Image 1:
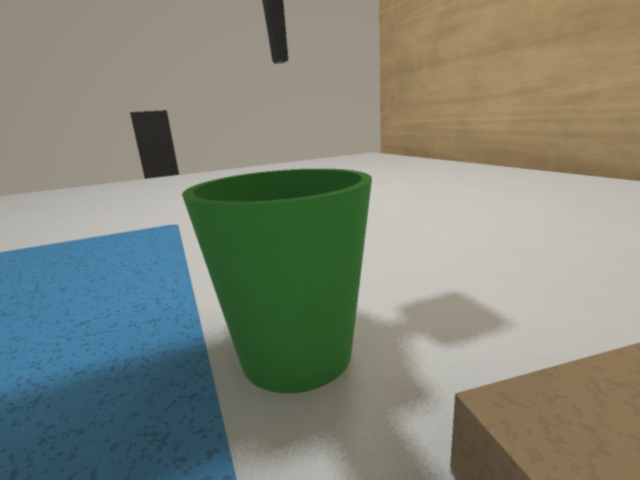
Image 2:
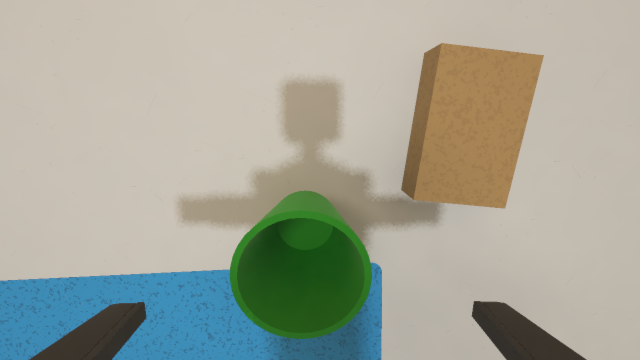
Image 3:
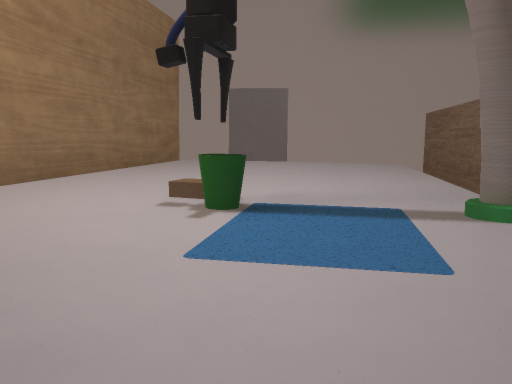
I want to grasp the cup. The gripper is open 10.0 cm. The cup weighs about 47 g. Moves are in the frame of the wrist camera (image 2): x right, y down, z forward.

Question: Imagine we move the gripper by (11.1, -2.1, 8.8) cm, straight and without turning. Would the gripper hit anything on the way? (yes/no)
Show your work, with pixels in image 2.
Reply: Path of the gripper's tip: (311, 308) to (495, 209)
Height above the table: 12.2 cm to 3.5 cm
After 8.3 cm, a finger hits the cup at (344, 231).
Answer: yes

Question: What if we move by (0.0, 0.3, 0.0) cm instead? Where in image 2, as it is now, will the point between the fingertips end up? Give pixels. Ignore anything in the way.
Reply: (311, 317)

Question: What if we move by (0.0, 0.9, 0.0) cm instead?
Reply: (312, 337)

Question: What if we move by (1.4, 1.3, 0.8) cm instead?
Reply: (353, 337)

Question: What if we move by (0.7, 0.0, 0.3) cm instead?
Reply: (333, 304)

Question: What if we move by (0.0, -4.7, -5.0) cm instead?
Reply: (300, 123)

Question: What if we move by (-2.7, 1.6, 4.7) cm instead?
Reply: (257, 296)
